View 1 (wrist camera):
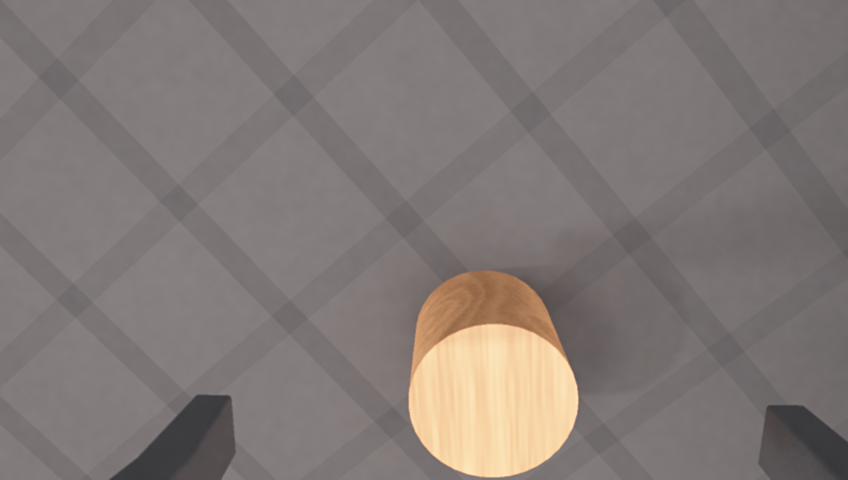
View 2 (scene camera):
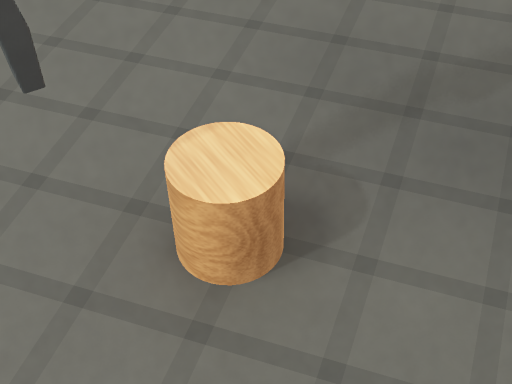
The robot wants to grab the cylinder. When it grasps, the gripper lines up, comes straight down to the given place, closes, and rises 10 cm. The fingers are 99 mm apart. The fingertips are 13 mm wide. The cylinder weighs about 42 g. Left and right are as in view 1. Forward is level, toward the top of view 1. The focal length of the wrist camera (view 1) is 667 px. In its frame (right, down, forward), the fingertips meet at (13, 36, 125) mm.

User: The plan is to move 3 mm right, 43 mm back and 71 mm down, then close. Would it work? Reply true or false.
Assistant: false

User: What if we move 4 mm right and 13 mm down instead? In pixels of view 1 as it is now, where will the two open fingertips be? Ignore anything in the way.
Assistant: (274, 392) and (753, 400)

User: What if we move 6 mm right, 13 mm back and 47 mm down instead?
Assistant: (315, 378) and (696, 384)

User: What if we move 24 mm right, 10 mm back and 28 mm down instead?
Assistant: (377, 403) and (808, 411)

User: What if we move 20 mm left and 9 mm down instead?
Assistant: (149, 401) and (639, 410)
